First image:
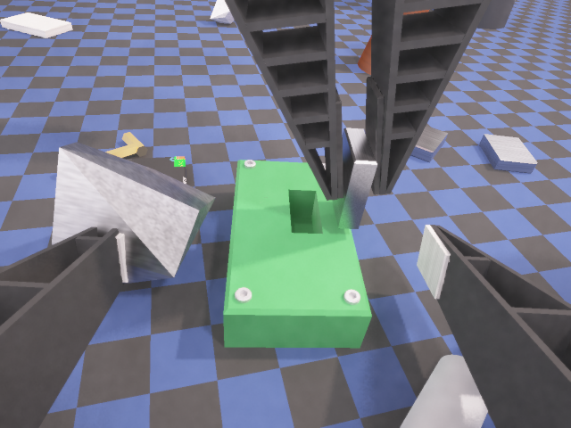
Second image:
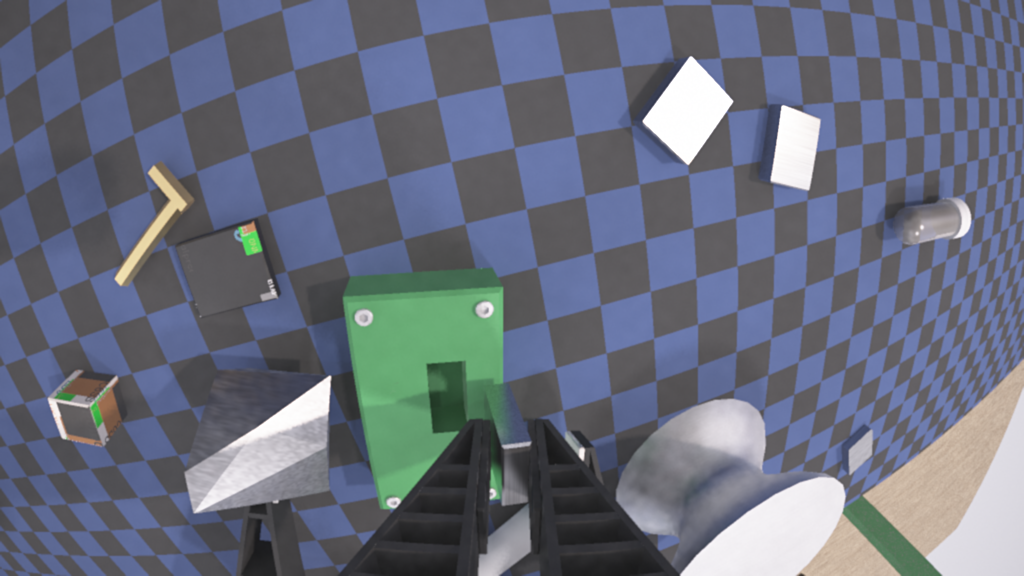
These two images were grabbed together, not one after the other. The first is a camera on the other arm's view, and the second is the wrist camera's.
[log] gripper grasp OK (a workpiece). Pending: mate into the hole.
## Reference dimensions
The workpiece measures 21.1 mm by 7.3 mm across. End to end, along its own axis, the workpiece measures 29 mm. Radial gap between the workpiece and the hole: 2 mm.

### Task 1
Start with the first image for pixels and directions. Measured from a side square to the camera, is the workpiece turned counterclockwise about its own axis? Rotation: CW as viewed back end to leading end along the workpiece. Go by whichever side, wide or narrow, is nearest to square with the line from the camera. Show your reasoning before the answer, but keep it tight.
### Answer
Across its leading end, its midline runs from (335, 209) to (351, 210)
Square to the camera, that would run from (335, 208) to (351, 212)
So it's rolled about 18° counterclockwise
Answer: Yes
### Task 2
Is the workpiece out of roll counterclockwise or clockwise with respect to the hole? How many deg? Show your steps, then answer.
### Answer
Across its leading end, its midline runs from (335, 209) to (351, 210)
Matched to the hole, that would run from (335, 209) to (351, 210)
So it's rolled about 0°
Answer: 0°
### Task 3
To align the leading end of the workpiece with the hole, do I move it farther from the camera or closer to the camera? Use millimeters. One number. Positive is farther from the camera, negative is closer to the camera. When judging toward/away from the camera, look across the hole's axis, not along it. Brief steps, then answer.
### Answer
The first image: leading end at (343, 210), hole at (304, 210)
The second image: leading end at (496, 412), hole at (448, 398)
Let g be the gap along the axis, d the offset away from the first image's camera, and s the offset to the right in the first image
s ≈ 14.3 mm
In the first image it looks 2.2 mm out along the axis: 0.76 g + 0.64 d - 0.04 s = 2.2
In the second image it looks 6.1 mm out along the axis: 0.55 g - 0.8 d + 0.25 s = 6.1
Solving: g = 4.0 mm, d = -0.4 mm
Answer: +0.4
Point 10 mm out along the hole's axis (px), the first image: (307, 189)
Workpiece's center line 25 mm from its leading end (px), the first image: (357, 153)
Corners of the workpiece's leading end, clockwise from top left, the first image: (331, 193), (347, 193), (355, 229), (339, 228)
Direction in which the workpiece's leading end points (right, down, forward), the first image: [-0.10, 0.76, 0.65]
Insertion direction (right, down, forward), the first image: [-0.09, 0.76, 0.64]
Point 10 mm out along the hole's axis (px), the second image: (451, 417)
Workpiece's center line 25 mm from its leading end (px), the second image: (513, 467)
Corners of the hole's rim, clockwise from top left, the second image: (426, 363), (465, 360), (469, 430), (432, 433)
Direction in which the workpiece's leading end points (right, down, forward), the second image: [-0.20, -0.34, 0.92]
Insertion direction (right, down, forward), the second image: [-0.19, -0.34, 0.92]
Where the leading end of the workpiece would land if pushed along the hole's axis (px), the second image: (493, 405)
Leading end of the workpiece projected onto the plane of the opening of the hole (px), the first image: (341, 218)
